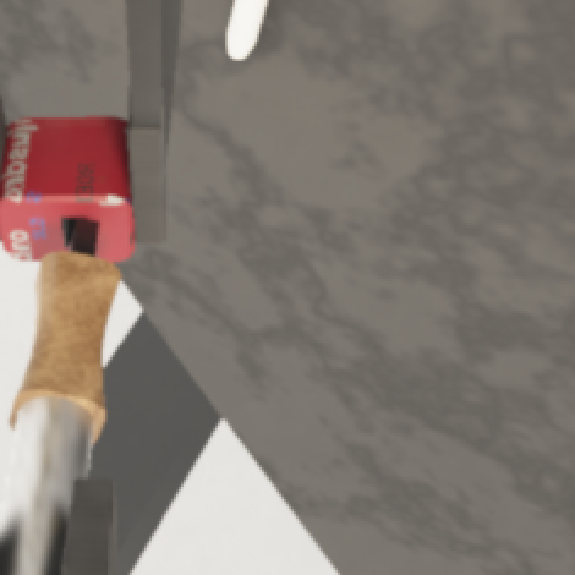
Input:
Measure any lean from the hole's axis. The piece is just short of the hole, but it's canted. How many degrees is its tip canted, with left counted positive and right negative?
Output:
-4°

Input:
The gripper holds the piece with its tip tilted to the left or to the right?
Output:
The tip is tilted to the right.

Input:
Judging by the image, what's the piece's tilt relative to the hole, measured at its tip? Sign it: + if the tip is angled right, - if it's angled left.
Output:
4°

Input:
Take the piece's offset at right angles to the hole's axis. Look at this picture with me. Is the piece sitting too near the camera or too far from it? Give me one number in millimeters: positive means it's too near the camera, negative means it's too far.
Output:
+2.3 mm

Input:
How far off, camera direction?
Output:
2.3 mm too close to the camera.

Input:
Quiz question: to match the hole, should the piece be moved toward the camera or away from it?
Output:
Away from it

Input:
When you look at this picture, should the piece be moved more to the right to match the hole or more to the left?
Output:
left

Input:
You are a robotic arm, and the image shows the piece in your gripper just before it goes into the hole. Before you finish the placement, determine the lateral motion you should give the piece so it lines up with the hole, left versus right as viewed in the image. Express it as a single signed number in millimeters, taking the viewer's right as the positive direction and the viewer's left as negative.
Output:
-1.6 mm

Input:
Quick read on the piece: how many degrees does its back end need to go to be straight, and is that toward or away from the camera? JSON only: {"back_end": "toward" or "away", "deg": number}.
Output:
{"back_end": "away", "deg": 4}

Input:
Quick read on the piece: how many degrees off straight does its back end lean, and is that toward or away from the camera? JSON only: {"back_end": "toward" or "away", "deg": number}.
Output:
{"back_end": "toward", "deg": 4}

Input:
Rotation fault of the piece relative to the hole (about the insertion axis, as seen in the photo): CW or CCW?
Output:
CW

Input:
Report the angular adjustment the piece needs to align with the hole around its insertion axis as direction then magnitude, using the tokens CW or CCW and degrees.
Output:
CCW 14

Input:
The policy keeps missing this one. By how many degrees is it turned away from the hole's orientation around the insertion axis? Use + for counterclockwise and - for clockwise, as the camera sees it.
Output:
-14°
